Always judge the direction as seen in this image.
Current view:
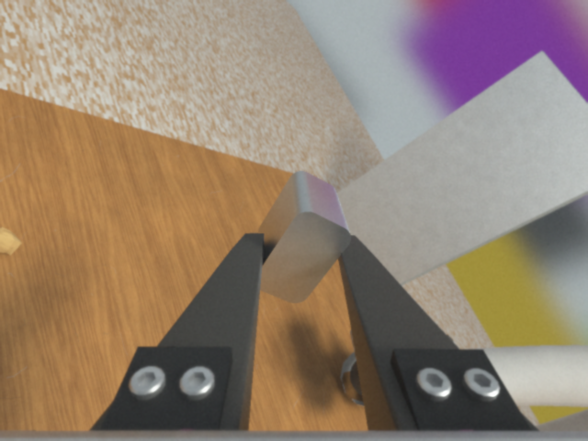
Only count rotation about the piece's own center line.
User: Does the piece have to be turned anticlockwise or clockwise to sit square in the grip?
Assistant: Anticlockwise
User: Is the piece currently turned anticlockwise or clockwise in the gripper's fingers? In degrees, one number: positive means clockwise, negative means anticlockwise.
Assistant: 28.3
